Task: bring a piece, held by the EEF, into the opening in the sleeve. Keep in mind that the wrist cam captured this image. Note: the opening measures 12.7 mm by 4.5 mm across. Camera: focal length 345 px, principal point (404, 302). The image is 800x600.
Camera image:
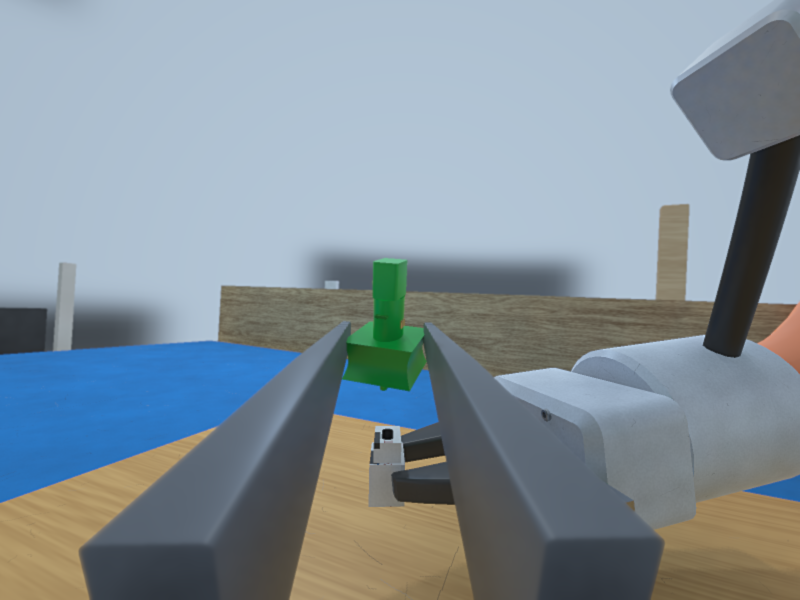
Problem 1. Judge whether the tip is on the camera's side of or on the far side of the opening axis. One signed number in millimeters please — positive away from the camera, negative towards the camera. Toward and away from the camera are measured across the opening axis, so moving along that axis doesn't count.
-2
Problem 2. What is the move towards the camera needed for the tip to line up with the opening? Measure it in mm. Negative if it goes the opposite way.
-2
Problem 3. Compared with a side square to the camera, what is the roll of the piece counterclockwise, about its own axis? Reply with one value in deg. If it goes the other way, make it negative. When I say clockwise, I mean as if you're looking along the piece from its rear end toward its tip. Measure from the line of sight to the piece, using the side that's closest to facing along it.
-18
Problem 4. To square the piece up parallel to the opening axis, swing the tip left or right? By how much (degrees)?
1° right
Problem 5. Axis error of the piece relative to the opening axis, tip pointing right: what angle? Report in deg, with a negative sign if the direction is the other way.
-1
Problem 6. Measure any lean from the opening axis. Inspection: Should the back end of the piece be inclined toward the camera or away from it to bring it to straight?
The back end should be inclined 14° away from the camera.
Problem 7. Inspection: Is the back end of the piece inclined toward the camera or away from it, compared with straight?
The back end is inclined 14° toward the camera.
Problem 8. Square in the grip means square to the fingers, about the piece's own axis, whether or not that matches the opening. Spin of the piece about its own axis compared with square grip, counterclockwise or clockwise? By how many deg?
18° clockwise
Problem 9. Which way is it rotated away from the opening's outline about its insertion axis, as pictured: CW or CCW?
CW
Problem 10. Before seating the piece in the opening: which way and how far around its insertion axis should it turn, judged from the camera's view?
counterclockwise 18°
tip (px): (386, 384)
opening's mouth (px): (387, 434)
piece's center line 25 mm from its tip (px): (388, 327)
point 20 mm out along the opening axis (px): (388, 386)
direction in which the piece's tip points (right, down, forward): [-0.04, 0.97, 0.23]
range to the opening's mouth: 15.5 cm
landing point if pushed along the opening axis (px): (385, 435)
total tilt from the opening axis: 14°
